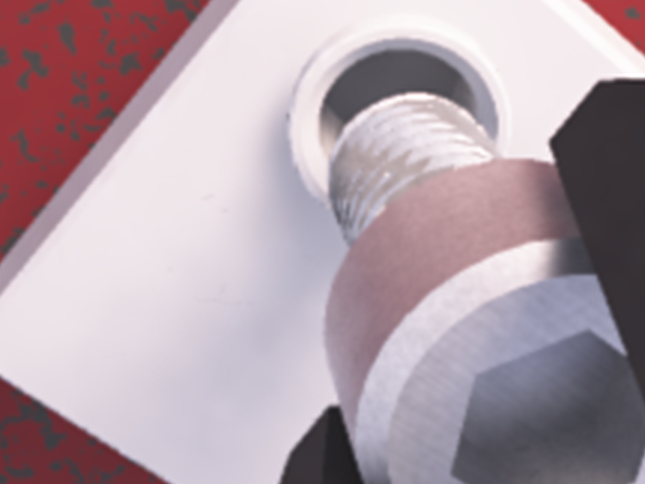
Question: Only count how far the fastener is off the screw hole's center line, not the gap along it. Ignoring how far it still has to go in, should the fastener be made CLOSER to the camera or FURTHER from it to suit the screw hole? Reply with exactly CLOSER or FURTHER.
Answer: CLOSER

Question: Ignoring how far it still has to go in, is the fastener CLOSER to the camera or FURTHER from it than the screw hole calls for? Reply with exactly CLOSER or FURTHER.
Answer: FURTHER

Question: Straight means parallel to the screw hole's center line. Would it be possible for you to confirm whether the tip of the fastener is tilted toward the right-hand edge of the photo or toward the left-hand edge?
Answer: It is tilted toward the left-hand edge.
